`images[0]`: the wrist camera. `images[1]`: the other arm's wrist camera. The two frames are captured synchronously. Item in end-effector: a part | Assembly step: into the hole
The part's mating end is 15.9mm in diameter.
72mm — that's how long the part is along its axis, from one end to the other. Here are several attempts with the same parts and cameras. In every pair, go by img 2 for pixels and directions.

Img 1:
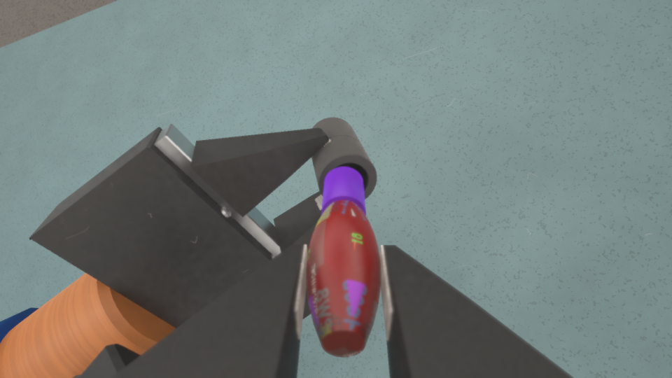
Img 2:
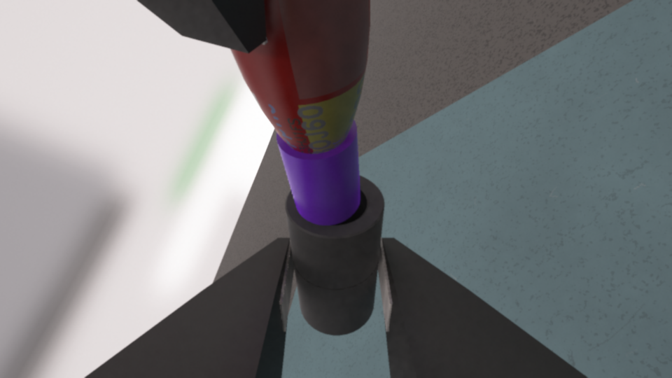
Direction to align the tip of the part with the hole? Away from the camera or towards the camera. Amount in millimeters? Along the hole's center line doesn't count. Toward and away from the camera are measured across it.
Away, 1.5 mm

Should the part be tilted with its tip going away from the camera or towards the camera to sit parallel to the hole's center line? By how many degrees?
Towards, 9°

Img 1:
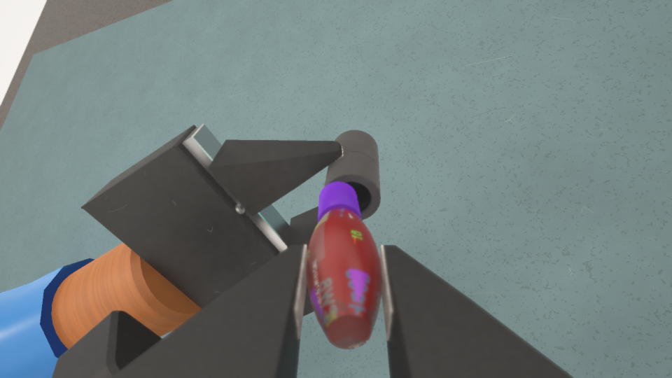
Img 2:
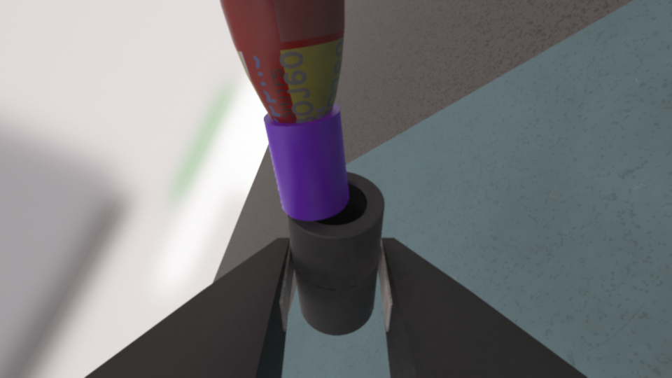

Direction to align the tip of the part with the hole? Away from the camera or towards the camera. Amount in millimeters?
Away, 3.5 mm

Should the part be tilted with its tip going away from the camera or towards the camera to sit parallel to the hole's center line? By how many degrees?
Away, 11°

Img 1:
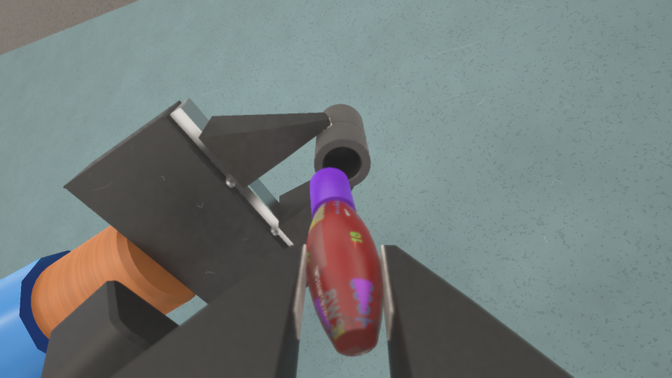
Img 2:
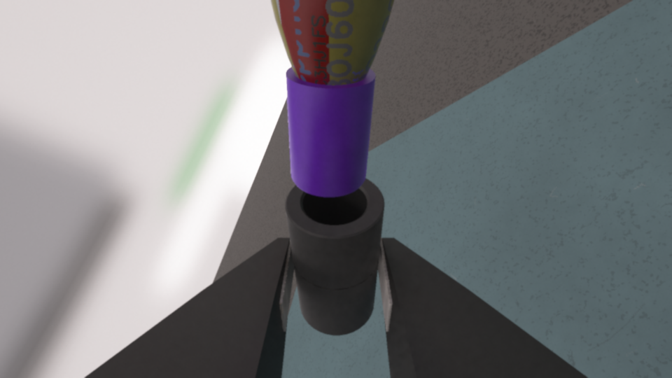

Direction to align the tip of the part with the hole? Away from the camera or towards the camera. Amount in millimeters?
Away, 6.0 mm

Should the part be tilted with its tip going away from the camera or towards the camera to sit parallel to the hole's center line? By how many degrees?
Away, 5°

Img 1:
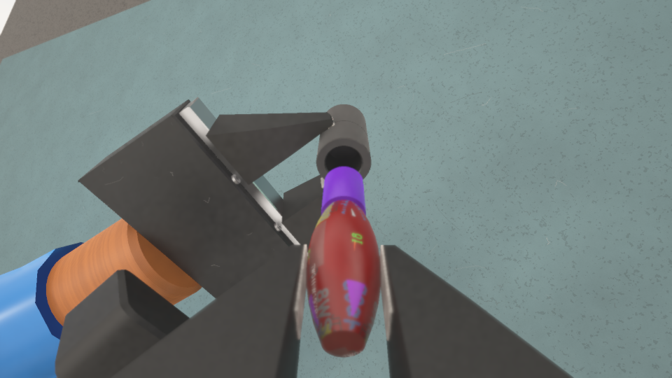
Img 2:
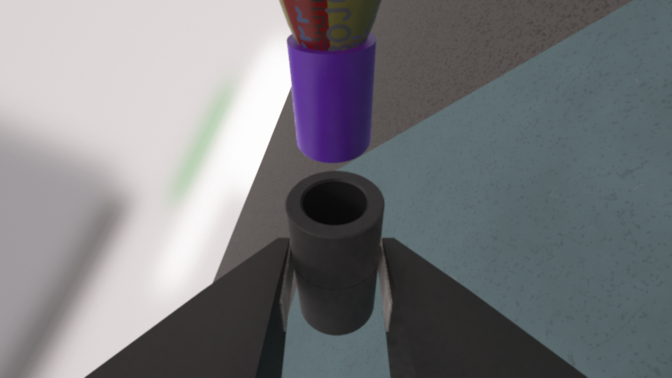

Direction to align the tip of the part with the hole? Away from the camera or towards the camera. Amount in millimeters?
0.0 mm

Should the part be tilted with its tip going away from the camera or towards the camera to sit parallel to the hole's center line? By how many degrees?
0°
